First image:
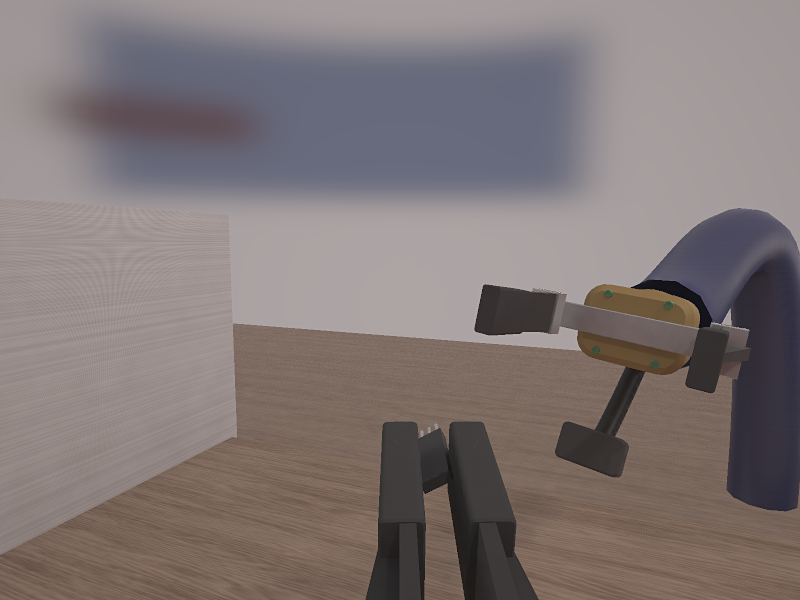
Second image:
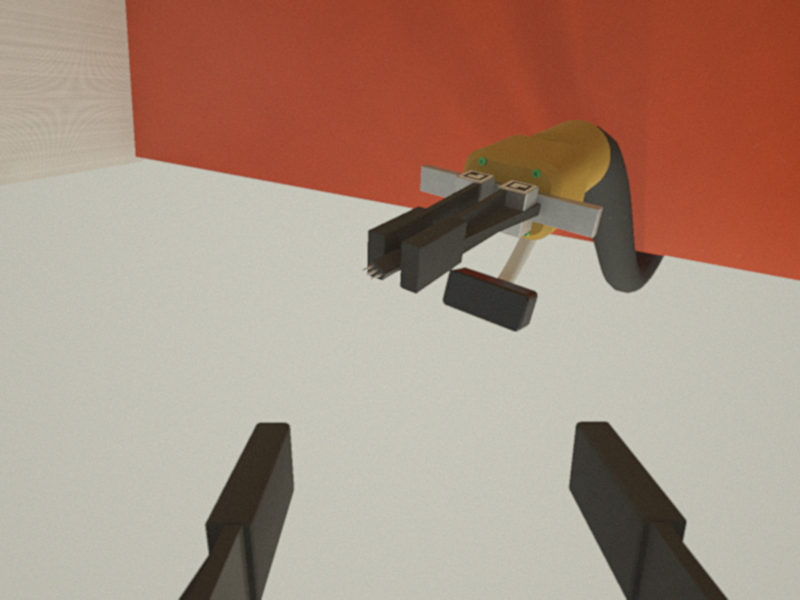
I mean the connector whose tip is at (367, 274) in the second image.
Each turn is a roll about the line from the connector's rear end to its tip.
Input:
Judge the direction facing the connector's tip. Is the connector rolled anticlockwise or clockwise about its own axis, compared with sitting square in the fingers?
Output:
Clockwise
